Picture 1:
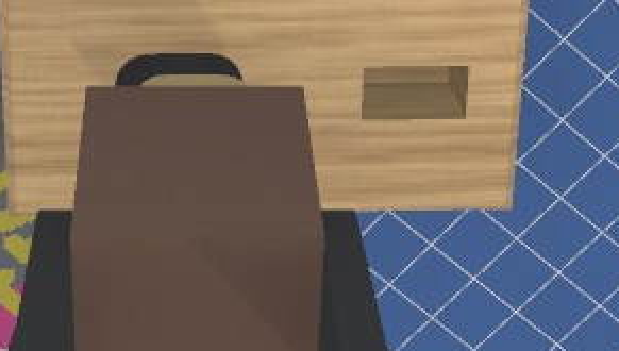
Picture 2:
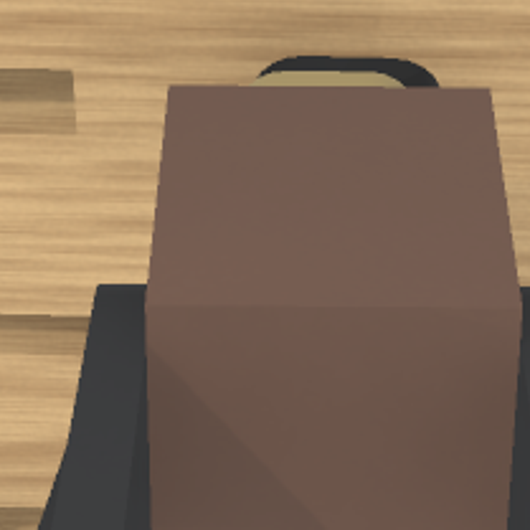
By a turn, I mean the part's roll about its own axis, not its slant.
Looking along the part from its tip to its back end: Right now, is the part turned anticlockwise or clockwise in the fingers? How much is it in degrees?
0 deg
